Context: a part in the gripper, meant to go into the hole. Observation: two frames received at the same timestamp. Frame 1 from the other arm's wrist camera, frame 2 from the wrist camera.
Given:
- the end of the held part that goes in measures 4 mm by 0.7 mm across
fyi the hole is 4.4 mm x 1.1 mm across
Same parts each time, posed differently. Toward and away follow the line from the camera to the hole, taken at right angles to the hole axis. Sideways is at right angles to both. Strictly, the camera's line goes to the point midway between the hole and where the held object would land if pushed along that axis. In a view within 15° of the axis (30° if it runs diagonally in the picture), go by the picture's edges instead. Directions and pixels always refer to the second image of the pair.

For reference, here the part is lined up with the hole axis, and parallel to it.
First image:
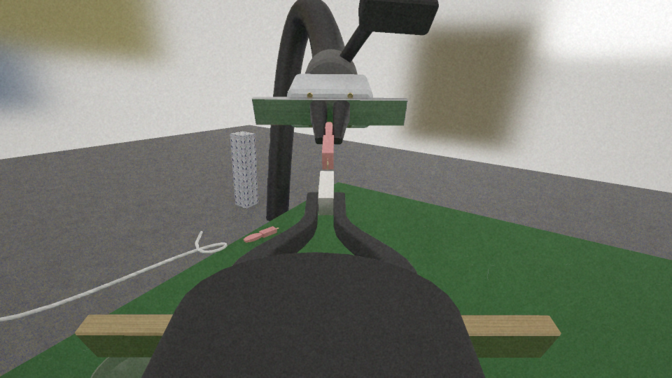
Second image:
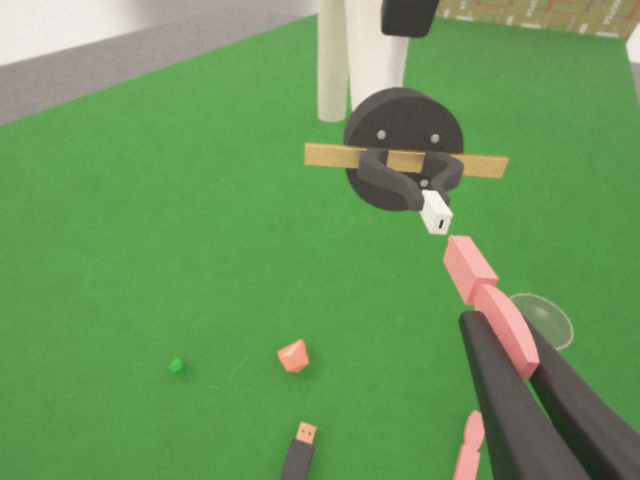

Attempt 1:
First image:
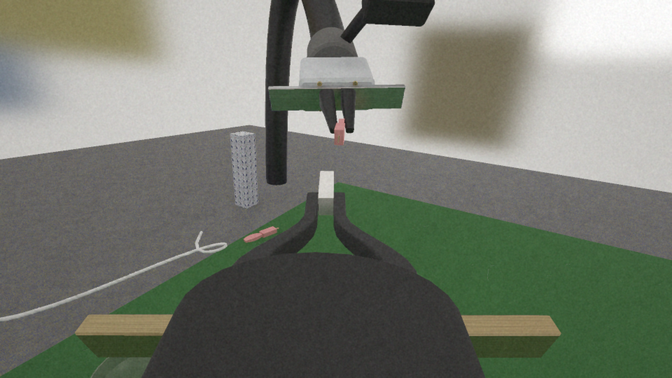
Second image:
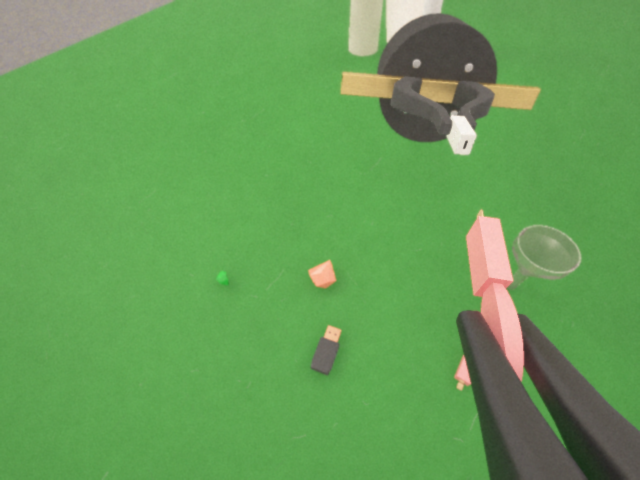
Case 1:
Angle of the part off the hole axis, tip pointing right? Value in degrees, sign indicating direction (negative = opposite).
+10

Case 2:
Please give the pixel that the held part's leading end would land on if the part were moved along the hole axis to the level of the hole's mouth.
(450, 148)

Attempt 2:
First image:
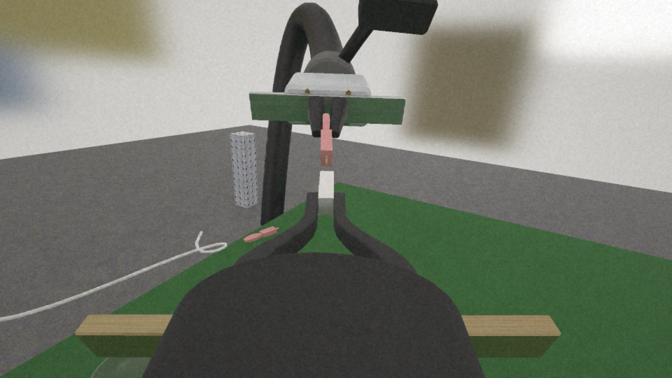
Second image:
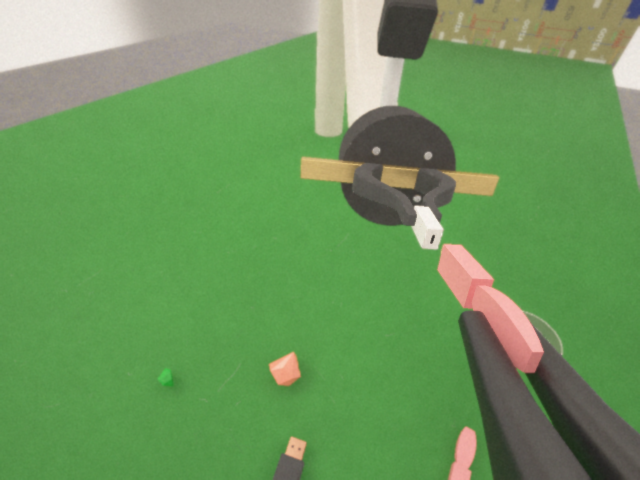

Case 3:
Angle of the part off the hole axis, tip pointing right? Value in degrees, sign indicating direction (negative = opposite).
-5

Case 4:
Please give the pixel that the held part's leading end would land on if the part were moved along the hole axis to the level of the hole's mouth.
(434, 236)
